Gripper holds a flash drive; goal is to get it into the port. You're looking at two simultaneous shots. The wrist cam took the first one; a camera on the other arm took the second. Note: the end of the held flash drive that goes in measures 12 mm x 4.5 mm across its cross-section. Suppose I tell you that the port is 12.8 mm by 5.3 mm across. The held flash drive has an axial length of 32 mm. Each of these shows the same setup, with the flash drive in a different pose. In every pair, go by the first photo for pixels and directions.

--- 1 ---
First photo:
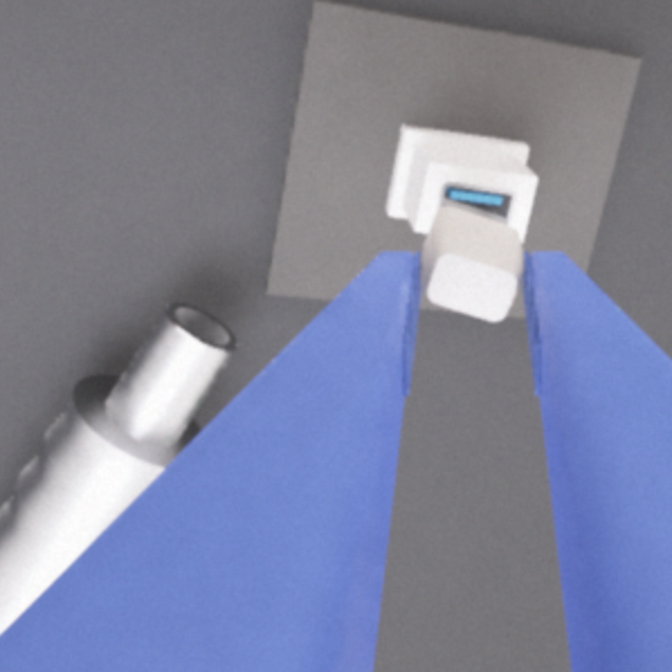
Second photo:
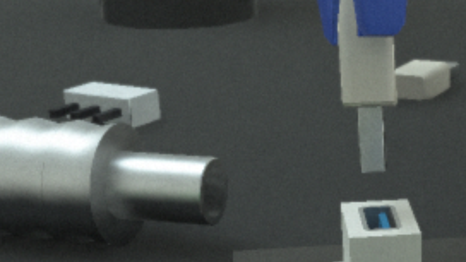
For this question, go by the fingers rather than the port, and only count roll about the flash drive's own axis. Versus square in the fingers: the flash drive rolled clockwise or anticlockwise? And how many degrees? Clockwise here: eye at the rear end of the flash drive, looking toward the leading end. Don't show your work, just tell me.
clockwise, 19 degrees
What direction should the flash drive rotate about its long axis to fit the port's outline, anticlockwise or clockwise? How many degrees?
anticlockwise, 7 degrees
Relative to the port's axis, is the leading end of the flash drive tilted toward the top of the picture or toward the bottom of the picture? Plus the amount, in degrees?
down, 3 degrees
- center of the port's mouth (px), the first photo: (476,204)
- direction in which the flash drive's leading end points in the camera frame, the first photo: [0.00, -0.30, 0.95]
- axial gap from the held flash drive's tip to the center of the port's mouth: 0.0082 m

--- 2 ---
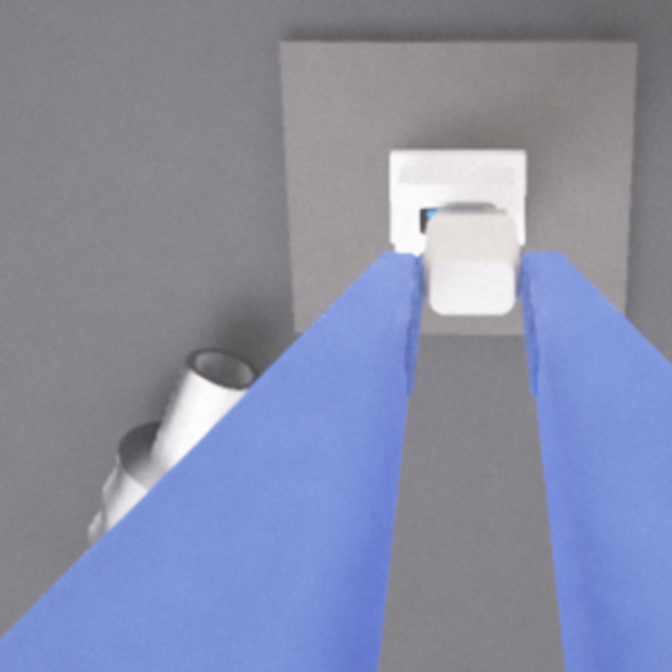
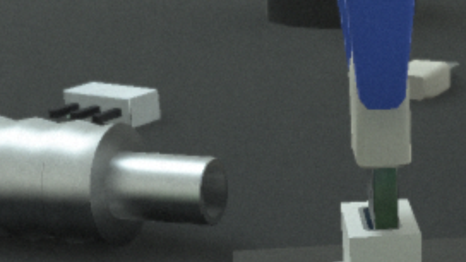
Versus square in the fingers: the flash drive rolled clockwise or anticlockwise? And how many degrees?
0 degrees
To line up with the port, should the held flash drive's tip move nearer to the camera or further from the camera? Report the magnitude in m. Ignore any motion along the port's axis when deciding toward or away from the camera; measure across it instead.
further, 0.0007 m
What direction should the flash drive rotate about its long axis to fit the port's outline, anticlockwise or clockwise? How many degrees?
0 degrees
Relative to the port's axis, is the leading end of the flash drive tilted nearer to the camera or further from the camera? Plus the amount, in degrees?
0 degrees
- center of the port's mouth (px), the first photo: (455,221)
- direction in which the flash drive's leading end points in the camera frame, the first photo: [0.00, -0.30, 0.95]
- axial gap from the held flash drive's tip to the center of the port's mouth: 0.0006 m

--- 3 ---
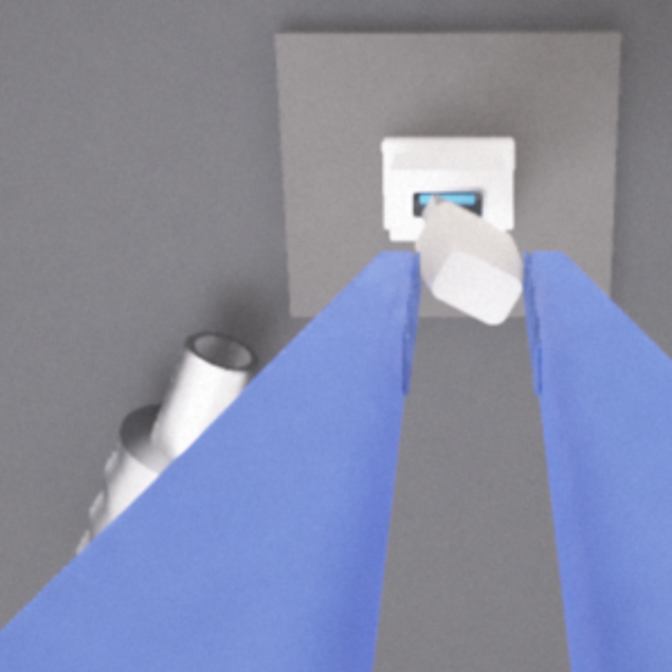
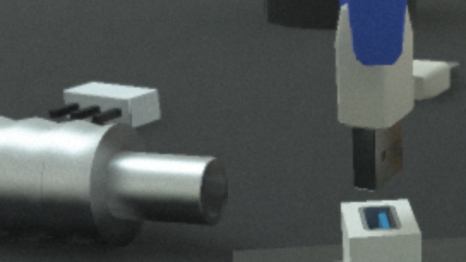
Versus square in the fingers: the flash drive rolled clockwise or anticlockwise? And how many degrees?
clockwise, 30 degrees
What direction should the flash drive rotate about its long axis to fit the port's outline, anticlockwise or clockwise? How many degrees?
anticlockwise, 30 degrees
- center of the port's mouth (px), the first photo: (447,205)
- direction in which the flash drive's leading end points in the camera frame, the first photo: [-0.10, -0.30, 0.95]
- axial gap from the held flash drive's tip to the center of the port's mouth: 0.0082 m
